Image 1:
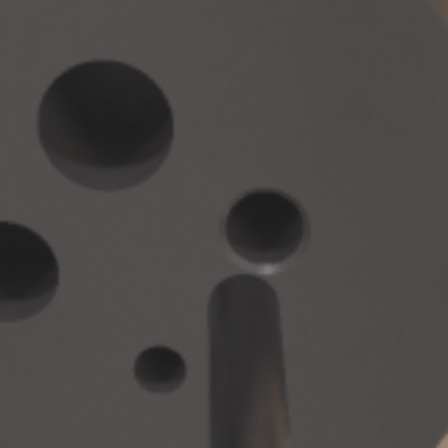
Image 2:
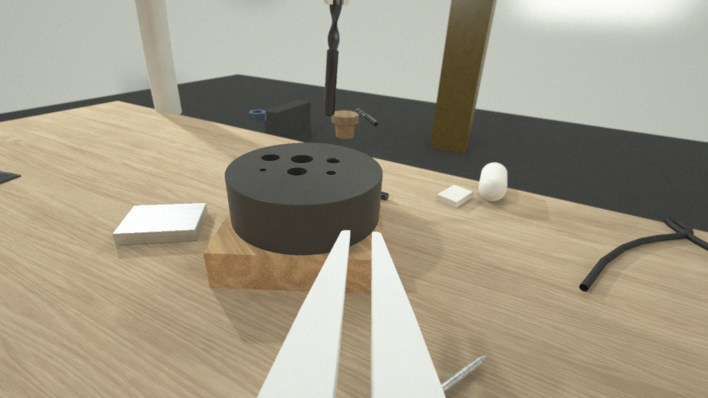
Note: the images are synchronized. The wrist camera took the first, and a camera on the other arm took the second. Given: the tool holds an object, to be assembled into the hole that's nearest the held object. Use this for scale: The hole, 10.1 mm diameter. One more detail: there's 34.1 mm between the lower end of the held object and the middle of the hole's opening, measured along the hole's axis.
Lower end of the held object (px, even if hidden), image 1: [243, 304]
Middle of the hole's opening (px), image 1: [264, 231]
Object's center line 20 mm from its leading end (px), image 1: [247, 384]
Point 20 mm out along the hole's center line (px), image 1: [259, 294]
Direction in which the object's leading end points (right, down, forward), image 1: [-0.01, -0.48, 0.88]
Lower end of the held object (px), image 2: [328, 114]
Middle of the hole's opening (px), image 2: [333, 160]
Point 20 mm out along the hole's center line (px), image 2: [333, 135]
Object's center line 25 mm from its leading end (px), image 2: [331, 79]
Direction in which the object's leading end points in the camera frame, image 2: [-0.09, 0.89, 0.44]
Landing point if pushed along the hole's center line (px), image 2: [328, 158]
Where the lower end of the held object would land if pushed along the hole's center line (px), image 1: [253, 194]
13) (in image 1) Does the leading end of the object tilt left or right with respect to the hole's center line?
Left
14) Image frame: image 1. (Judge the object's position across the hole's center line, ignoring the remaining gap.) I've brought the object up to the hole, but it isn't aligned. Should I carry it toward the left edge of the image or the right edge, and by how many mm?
The right edge, 1.8 mm
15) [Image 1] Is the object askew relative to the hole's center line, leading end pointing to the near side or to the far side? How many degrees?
0.4° to the near side
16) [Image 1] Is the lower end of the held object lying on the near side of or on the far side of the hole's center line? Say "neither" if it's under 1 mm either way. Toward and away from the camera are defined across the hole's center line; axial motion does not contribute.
Near side
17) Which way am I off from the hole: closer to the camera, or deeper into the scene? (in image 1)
Closer to the camera.
